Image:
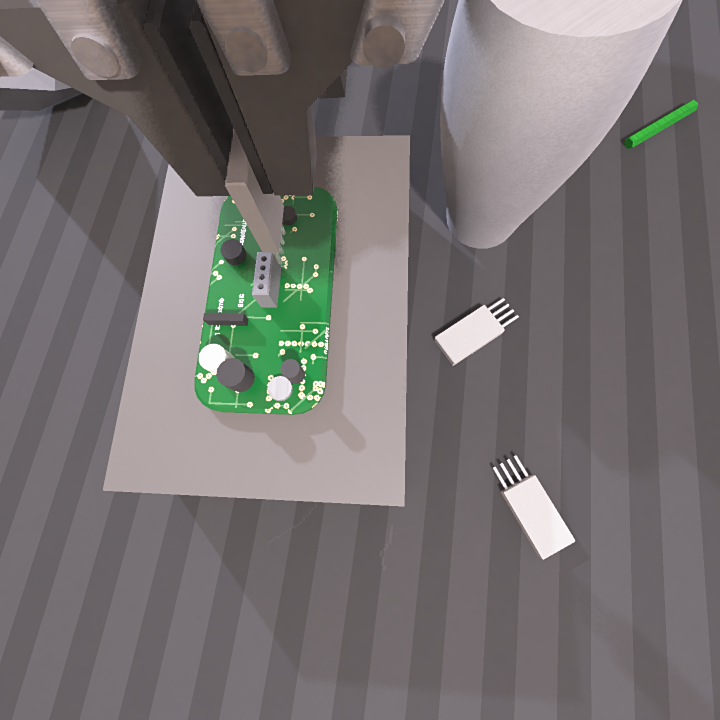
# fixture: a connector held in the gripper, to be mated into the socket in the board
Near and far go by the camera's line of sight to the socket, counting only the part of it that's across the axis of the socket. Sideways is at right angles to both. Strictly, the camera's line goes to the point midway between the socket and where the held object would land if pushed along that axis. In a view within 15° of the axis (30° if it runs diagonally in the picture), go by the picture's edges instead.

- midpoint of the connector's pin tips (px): (282, 247)
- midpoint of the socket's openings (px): (262, 272)
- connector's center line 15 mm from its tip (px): (263, 206)
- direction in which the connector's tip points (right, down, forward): [0.06, 0.26, 0.96]
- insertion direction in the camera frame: [0.06, 0.26, 0.96]
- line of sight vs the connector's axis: 34°
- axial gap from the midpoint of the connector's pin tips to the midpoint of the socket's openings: 8 mm
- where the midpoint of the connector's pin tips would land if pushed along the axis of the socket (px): (290, 264)

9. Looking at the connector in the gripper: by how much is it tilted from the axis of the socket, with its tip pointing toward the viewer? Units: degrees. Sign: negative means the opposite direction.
0
